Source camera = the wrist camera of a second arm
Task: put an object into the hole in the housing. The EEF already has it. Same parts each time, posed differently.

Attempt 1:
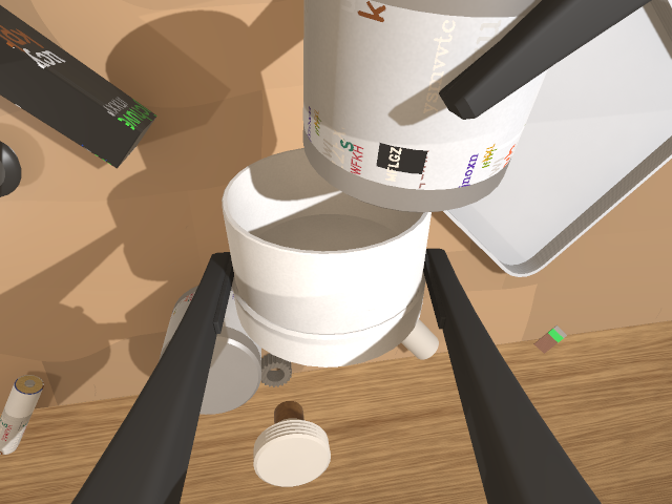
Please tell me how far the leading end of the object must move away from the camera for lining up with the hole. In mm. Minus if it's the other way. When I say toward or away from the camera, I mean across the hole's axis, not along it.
-3.8
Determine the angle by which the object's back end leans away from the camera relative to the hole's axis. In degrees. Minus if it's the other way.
-9
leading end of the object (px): x=403, y=149
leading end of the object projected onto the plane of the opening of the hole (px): x=399, y=187
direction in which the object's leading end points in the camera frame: [-0.06, 0.68, 0.73]

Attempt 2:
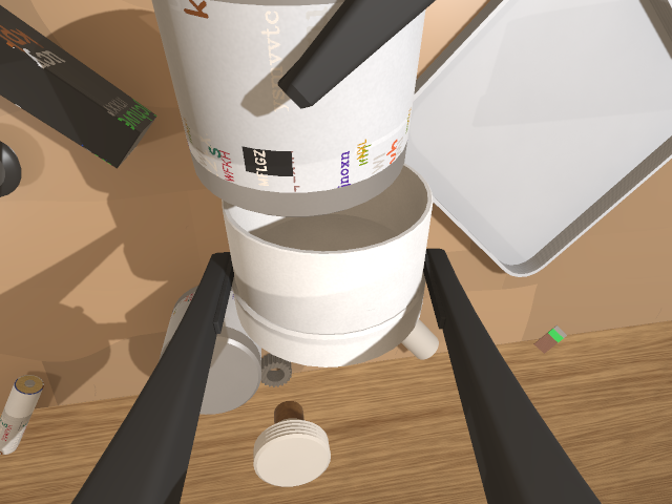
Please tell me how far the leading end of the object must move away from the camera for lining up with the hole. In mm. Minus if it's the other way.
3.0
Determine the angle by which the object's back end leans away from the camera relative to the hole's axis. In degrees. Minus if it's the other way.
-8
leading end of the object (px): x=300, y=153
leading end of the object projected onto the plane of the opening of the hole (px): x=302, y=196
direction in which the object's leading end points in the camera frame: [-0.01, 0.70, 0.71]

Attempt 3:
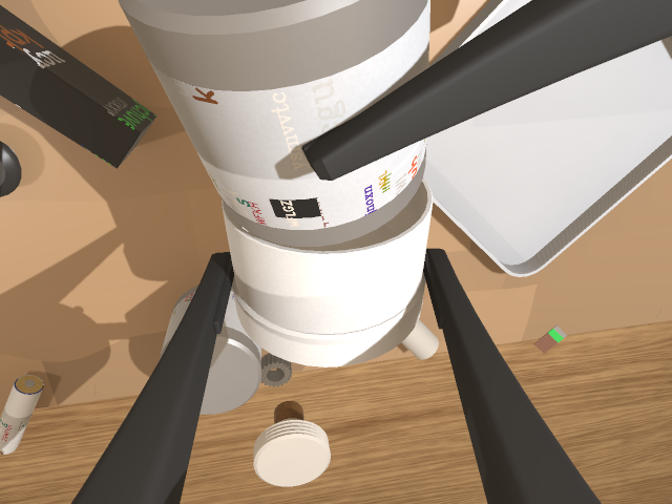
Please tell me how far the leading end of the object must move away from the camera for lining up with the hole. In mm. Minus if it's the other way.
4.2
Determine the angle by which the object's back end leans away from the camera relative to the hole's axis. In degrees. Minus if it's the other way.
-18
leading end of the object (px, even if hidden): x=321, y=166
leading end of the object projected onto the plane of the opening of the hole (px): x=322, y=197
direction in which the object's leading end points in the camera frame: [0.14, 0.56, 0.82]

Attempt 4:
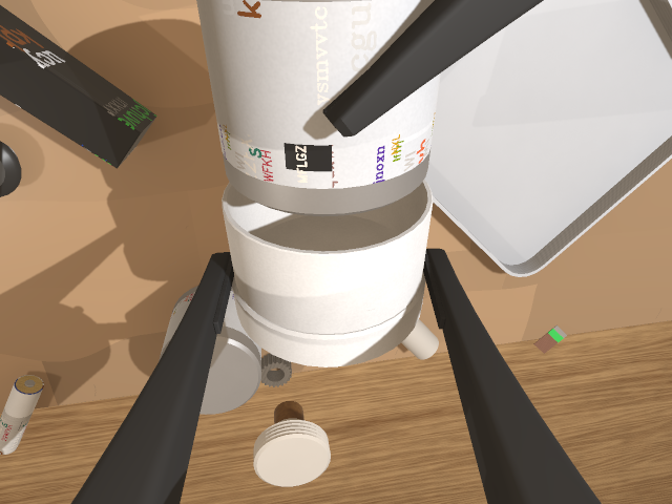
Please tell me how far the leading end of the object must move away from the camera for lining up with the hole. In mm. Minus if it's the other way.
0.0
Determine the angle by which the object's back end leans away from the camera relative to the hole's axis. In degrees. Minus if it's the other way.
0
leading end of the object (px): x=327, y=165
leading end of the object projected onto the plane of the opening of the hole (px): x=327, y=190
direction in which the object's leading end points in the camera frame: [0.00, 0.79, 0.61]
